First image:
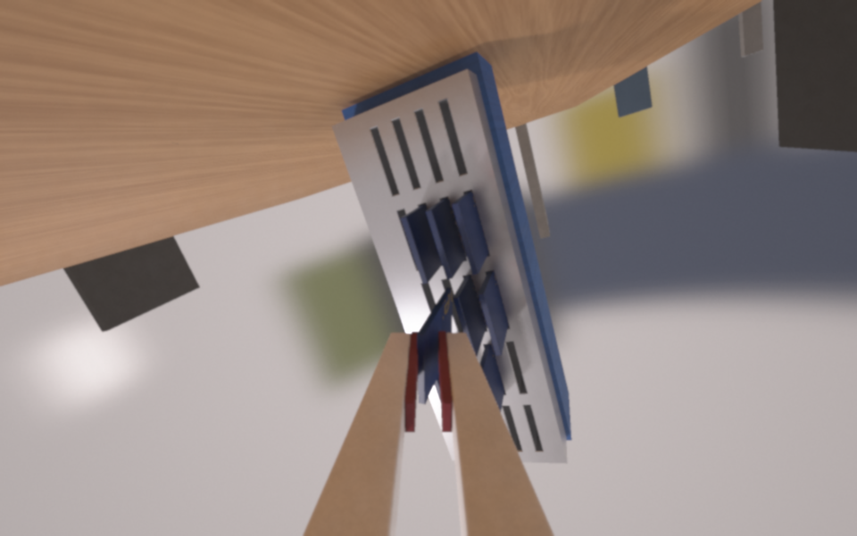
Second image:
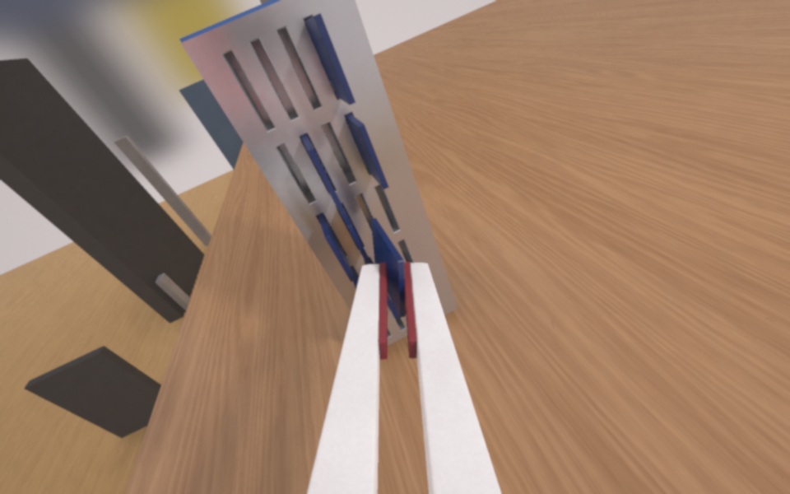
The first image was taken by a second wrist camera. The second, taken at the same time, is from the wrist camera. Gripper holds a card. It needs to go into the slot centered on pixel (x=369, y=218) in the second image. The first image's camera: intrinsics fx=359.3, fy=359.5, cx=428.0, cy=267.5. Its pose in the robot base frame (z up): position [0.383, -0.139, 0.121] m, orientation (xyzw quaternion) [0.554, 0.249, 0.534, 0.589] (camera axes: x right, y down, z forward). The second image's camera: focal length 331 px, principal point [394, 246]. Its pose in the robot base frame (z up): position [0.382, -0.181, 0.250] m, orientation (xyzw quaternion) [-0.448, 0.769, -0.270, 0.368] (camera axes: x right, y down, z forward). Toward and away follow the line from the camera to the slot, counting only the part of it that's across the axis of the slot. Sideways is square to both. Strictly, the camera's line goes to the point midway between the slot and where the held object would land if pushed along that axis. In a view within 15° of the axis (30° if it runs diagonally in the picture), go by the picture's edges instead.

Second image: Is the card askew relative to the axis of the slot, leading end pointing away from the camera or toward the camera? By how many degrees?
0°
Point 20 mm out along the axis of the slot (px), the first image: [440, 332]
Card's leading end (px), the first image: [449, 317]
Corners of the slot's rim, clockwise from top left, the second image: [355, 196], [361, 193], [382, 238], [376, 241]
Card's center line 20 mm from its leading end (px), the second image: [390, 271]
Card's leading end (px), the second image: [375, 244]
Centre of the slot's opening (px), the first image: [454, 307]
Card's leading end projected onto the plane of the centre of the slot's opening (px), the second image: [365, 227]
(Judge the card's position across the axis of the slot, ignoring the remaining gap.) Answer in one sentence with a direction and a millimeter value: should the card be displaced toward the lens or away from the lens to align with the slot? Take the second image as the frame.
It should be displaced 2.9 mm toward the lens.
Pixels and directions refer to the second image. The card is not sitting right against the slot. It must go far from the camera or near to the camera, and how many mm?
Near to the camera, by 2.9 mm.
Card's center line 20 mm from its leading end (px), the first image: [433, 347]
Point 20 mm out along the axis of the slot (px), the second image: [383, 240]
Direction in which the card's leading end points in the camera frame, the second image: [-0.33, -0.49, 0.81]
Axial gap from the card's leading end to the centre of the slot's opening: 15.3 mm
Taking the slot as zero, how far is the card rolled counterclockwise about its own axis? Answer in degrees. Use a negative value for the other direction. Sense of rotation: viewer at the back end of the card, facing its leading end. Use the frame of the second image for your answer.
-17
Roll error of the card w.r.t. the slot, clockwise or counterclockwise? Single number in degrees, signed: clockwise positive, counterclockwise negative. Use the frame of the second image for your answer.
17
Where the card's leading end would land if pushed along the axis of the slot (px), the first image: [459, 299]
